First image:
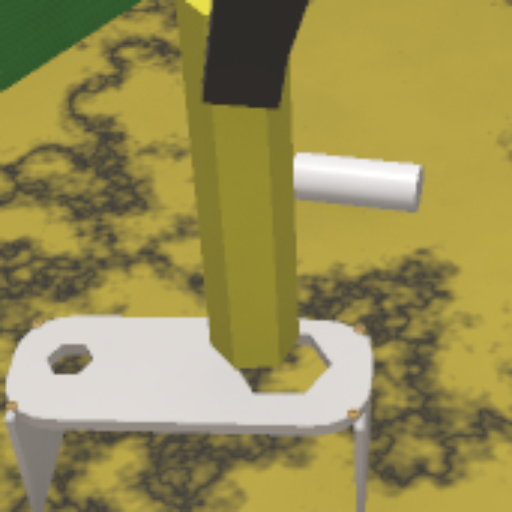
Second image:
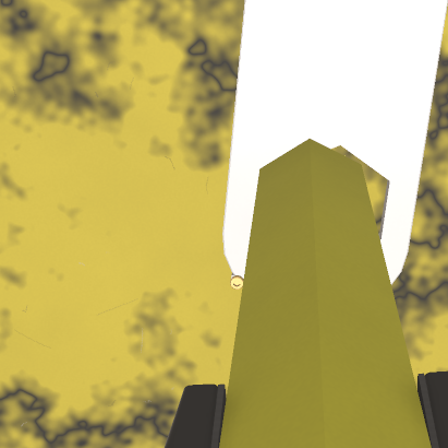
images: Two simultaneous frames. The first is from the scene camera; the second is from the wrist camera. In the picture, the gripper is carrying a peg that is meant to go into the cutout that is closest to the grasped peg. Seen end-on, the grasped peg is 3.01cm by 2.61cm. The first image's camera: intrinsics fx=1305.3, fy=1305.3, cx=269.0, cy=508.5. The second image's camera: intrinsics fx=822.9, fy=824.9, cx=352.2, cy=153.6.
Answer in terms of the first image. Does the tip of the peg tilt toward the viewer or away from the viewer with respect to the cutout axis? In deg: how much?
0°
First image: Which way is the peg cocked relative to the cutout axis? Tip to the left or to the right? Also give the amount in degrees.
left, 1°
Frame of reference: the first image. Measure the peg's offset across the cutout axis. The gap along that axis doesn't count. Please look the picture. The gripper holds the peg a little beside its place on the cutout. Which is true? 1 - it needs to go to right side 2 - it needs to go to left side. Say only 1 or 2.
1
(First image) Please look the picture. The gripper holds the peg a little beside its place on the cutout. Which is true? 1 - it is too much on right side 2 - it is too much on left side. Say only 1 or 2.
2
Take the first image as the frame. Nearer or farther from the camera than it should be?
nearer
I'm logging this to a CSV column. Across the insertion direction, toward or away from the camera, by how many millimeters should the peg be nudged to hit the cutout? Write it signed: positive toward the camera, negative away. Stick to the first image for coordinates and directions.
-5.6
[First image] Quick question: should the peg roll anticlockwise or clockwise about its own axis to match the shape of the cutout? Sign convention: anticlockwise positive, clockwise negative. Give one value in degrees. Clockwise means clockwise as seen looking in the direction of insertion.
-9
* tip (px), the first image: [254, 341]
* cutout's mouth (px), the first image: [282, 363]
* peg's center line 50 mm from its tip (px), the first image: [246, 220]
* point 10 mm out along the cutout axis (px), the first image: [280, 342]
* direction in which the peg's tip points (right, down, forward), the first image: [0.04, 0.65, 0.76]
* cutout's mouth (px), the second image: [332, 204]
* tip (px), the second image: [311, 194]
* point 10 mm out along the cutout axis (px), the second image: [333, 217]
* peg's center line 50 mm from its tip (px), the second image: [315, 277]
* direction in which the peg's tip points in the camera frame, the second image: [-0.06, -0.29, 0.96]
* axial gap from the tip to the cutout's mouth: 16.5 mm
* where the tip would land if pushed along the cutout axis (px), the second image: [311, 175]
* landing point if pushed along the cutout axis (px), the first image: [258, 376]
